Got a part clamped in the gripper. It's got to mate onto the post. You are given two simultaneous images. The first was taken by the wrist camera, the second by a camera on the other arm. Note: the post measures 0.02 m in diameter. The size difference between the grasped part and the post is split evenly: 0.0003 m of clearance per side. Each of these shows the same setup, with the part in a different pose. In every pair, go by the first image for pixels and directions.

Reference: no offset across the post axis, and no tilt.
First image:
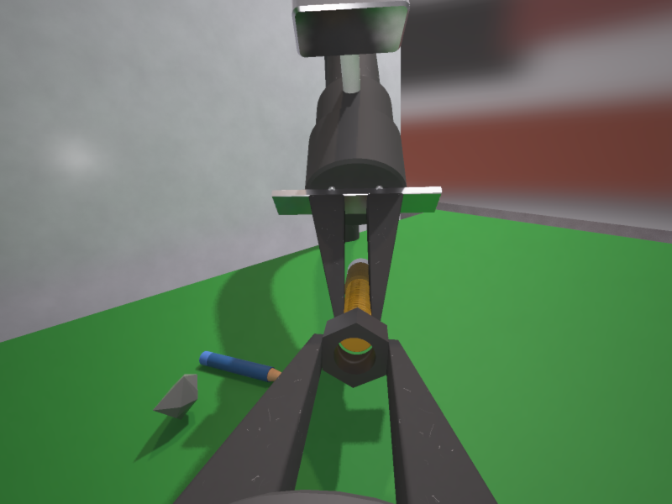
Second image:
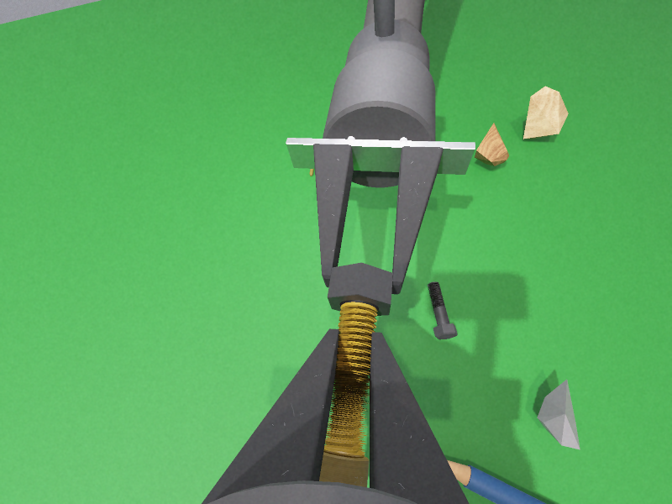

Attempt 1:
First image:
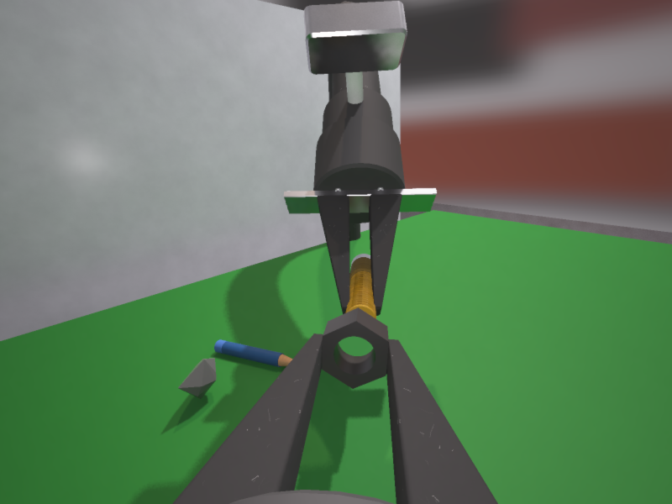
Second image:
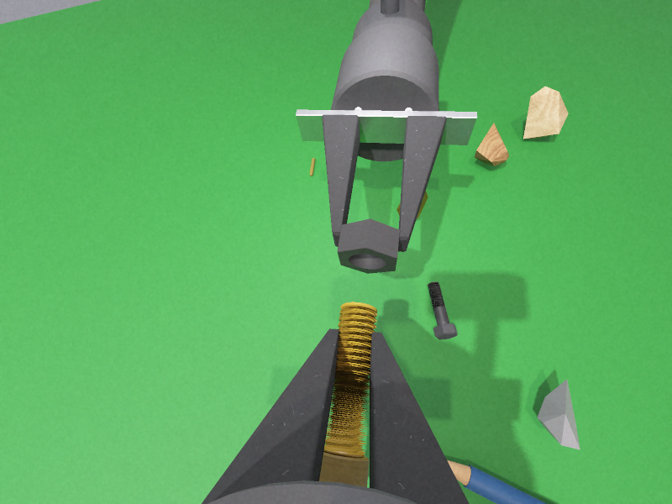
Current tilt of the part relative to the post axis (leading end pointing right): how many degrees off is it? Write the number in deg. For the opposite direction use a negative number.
1

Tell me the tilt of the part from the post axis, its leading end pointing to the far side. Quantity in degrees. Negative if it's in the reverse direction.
3

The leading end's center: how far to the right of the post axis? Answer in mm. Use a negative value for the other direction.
-1.6

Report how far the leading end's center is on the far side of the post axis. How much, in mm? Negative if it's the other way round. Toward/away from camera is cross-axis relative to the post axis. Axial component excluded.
-1.8

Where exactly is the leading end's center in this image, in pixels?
(356, 339)

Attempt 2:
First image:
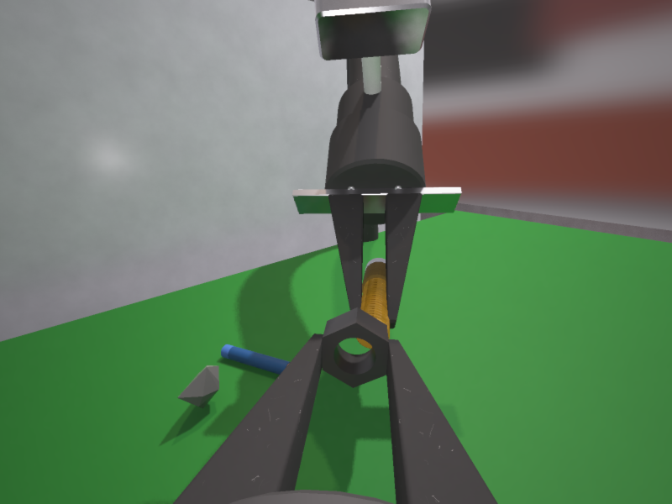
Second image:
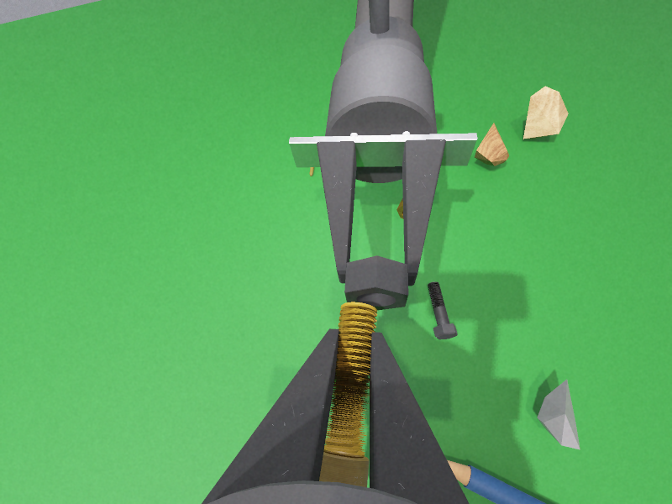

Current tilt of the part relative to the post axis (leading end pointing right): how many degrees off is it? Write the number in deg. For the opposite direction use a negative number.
-4

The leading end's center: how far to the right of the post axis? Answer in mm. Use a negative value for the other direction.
-8.3

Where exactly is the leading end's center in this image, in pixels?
(356, 337)

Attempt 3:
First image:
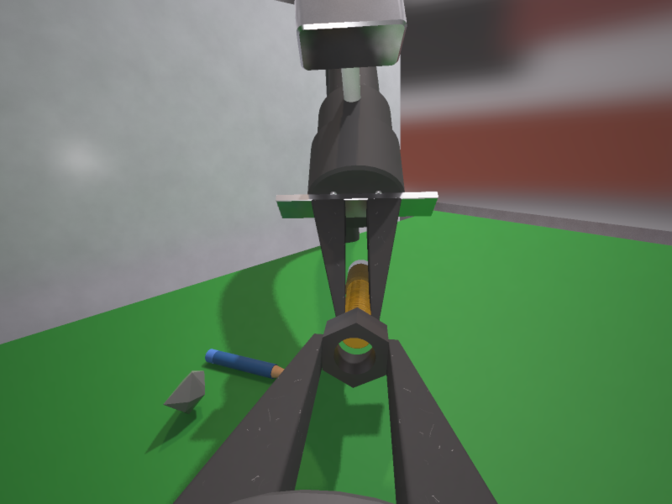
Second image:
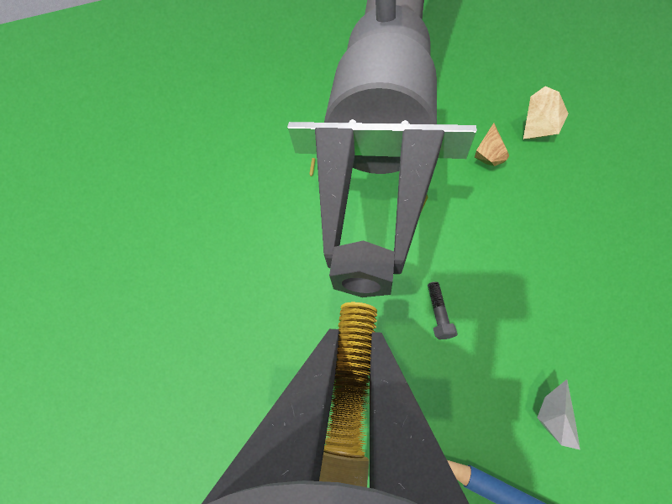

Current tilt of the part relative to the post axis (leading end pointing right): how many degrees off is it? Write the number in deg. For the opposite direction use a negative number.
0

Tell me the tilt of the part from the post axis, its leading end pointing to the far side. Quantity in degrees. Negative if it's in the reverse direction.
0

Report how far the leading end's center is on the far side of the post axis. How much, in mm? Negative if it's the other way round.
-4.4

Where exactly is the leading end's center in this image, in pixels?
(356, 337)

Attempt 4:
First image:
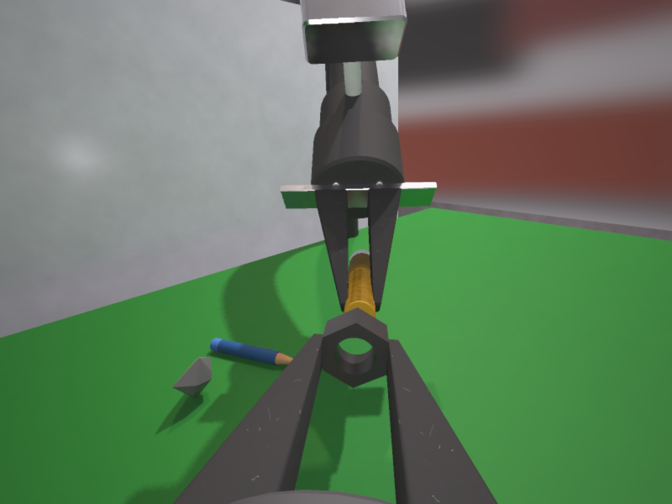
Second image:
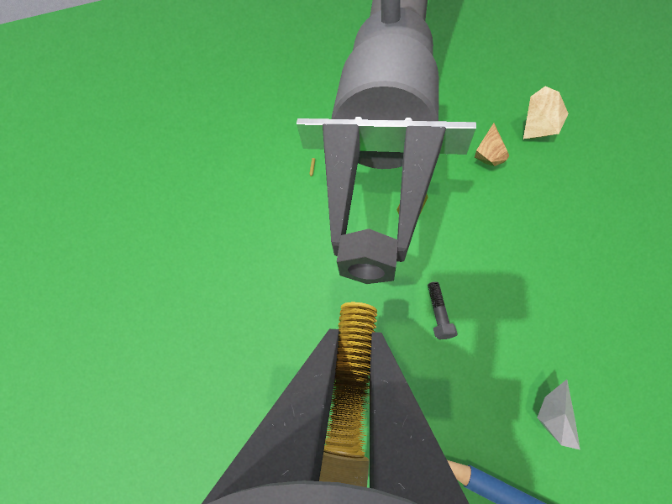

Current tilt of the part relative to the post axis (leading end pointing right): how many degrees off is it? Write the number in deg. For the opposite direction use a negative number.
0

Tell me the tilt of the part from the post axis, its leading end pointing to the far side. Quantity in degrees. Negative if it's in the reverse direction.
0

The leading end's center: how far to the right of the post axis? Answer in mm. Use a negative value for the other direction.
-1.4

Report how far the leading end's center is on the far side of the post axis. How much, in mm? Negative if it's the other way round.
2.1

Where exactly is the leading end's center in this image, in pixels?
(356, 337)
